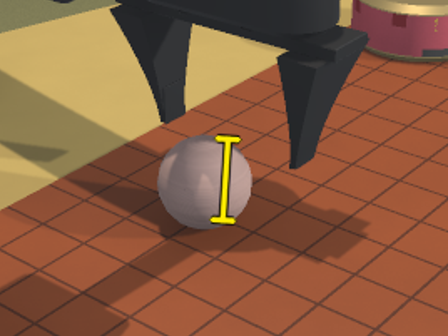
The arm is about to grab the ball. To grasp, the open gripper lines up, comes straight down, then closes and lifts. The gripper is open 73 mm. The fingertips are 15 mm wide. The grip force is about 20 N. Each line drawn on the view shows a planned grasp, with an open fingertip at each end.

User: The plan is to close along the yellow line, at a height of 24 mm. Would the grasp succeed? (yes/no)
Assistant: yes
